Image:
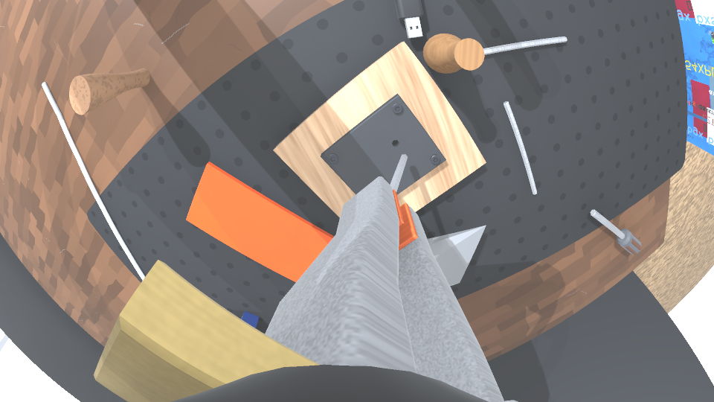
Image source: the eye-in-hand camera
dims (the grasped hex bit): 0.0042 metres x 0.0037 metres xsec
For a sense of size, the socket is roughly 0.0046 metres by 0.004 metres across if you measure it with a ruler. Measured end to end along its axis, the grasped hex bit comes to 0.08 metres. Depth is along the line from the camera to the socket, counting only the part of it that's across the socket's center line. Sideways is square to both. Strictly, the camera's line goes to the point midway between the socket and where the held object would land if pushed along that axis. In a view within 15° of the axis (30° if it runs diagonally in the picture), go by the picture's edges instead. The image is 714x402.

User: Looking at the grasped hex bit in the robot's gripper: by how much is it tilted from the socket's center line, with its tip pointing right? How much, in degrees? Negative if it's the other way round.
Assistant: 13

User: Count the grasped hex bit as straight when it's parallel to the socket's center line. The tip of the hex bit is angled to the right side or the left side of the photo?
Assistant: It is angled to the right side.

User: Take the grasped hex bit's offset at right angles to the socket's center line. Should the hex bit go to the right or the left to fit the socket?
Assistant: It should go to the left.

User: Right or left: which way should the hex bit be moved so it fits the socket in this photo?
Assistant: left

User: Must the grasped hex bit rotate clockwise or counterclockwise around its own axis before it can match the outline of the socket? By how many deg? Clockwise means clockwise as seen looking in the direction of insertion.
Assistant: Unclear from this view: probably between 26° clockwise and 9° counterclockwise. A closer look or another angle would help.

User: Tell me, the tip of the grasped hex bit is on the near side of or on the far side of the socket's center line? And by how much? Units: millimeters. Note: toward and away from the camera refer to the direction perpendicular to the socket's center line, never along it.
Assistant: Far side, 5.7 mm

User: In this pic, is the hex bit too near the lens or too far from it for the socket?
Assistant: Too far

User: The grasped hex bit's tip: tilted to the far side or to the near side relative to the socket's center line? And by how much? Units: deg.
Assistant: Far side, 8°
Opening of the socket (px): [395, 143]
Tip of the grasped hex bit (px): [404, 157]
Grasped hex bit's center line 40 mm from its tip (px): [394, 185]
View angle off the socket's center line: 19°
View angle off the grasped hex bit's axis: 19°
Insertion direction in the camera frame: [0.00, -0.48, 0.88]
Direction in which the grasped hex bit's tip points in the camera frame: [0.26, -0.45, 0.86]
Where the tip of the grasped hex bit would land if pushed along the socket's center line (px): [401, 150]
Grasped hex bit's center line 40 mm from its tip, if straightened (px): [417, 189]
